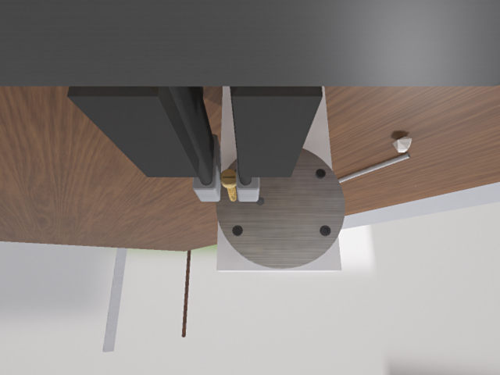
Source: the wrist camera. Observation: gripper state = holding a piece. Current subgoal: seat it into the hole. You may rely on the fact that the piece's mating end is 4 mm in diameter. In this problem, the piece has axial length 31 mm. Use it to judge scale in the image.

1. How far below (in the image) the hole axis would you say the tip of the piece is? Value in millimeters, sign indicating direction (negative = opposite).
3
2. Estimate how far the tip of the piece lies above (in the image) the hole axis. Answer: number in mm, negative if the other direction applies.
-3
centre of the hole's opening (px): (260, 201)
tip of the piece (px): (233, 197)
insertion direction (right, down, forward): [0.00, 0.31, 0.95]
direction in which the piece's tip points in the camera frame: [0.00, 0.31, 0.95]
